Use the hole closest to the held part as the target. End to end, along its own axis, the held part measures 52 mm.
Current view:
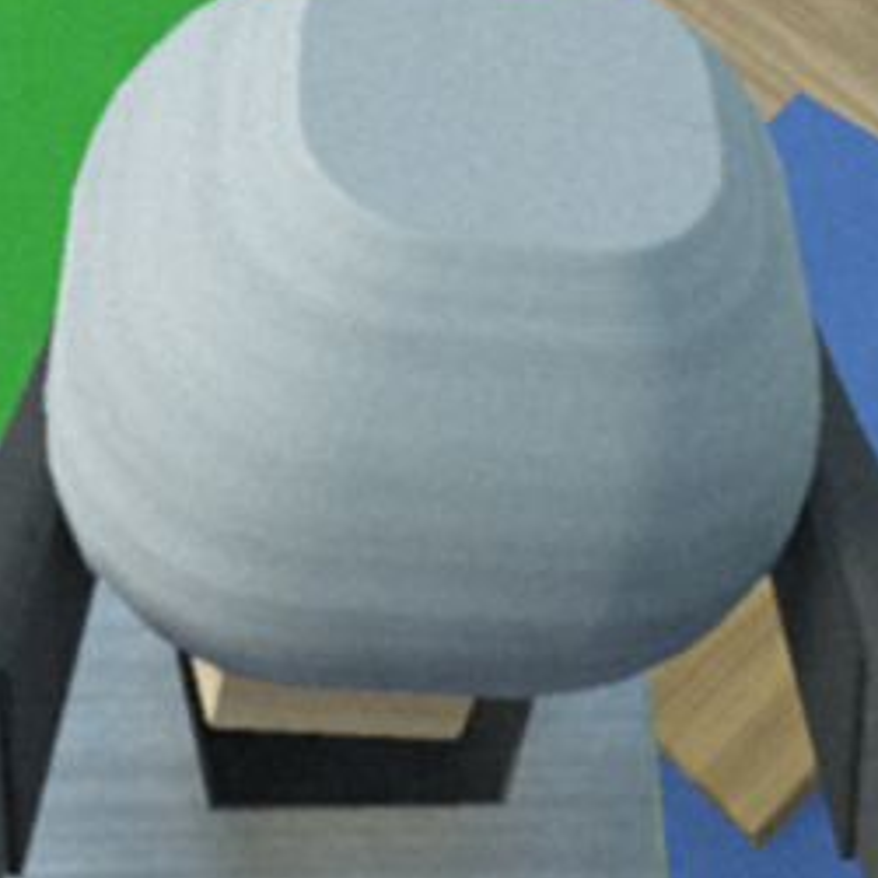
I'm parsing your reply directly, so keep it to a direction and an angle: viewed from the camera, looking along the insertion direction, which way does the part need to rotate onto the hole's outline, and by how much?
clockwise 2°
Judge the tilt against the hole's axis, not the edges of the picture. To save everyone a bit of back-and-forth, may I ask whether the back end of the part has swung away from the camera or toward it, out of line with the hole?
Toward
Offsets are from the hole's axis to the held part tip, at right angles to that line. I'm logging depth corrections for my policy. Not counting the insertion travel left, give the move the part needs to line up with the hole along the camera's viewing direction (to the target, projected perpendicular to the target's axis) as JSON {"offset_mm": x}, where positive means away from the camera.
{"offset_mm": -1.0}
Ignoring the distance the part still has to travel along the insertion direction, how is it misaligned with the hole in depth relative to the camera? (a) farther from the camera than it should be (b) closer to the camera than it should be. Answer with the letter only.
a
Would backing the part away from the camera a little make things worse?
Yes
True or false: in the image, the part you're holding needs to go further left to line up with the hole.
False
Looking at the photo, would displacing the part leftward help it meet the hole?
No
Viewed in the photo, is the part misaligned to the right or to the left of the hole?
Left
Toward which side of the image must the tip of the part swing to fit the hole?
Right
